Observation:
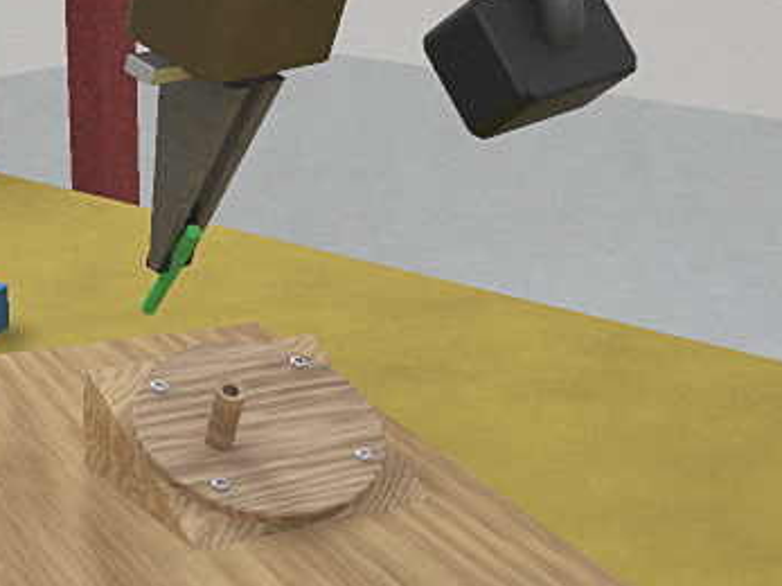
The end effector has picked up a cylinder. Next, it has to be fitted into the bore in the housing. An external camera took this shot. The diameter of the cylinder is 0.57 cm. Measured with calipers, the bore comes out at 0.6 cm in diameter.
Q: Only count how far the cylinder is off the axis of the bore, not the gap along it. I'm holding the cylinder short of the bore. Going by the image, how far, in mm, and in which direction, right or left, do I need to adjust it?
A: 35.4 mm, right

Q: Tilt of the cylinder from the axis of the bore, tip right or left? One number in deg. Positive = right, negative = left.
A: -12

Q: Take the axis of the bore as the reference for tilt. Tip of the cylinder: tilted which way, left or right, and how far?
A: 12° to the left

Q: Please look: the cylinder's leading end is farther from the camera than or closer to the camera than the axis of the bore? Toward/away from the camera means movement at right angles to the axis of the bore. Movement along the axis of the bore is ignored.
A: farther

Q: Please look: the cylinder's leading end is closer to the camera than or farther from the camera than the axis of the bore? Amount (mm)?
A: 25.1 mm farther

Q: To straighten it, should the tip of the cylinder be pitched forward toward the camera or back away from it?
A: The tip should be pitched forward toward the camera.

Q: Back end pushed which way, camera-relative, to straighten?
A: Away from the camera.

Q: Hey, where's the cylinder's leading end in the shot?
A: (148, 308)

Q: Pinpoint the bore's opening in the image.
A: (230, 390)

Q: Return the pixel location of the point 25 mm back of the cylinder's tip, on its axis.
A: (170, 272)

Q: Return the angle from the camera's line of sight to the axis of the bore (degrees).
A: 50

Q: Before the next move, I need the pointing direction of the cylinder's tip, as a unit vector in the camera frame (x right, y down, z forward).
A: [-0.36, 0.49, 0.80]

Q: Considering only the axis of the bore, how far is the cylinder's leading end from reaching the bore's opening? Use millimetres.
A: 8.1 mm

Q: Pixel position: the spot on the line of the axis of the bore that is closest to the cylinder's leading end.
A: (235, 372)

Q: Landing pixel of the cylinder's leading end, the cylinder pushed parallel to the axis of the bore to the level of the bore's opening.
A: (144, 325)

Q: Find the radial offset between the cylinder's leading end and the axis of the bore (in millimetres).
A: 43.4
